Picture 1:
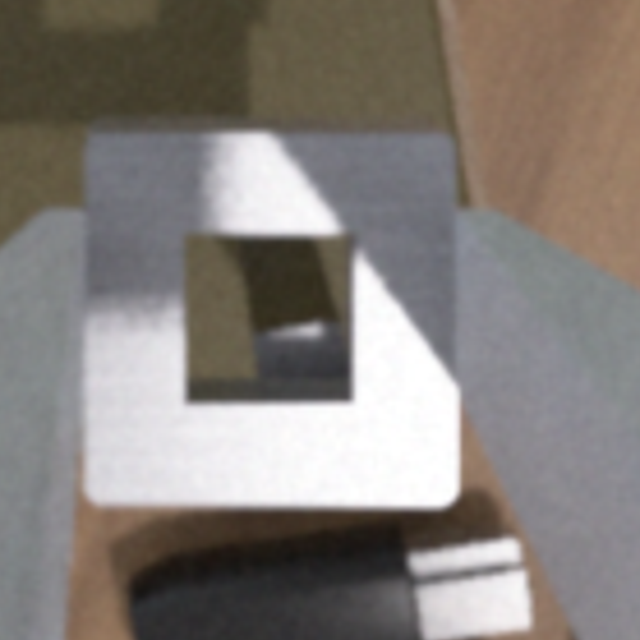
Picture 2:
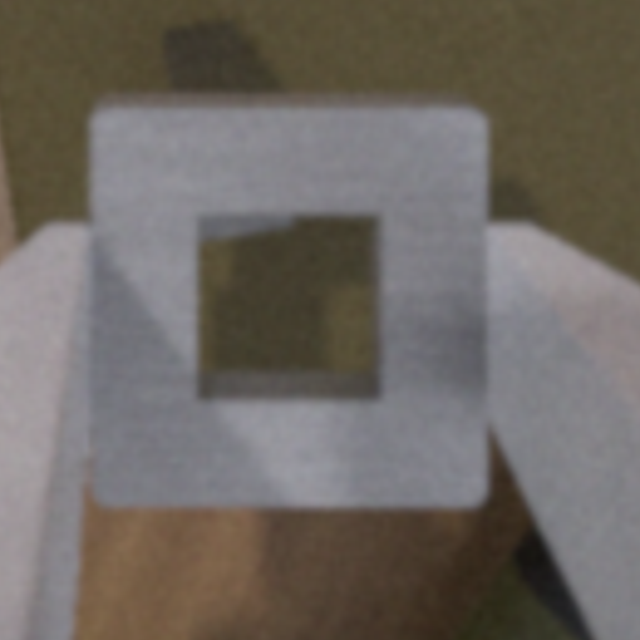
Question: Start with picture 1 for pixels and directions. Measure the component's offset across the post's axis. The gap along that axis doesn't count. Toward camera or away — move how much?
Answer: 8.8 mm away from the camera.
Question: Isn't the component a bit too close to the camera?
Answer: Yes
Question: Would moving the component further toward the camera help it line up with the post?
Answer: No
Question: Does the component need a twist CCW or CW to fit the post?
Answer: It needs a 9° twist CCW.
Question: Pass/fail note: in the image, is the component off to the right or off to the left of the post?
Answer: Off to the left
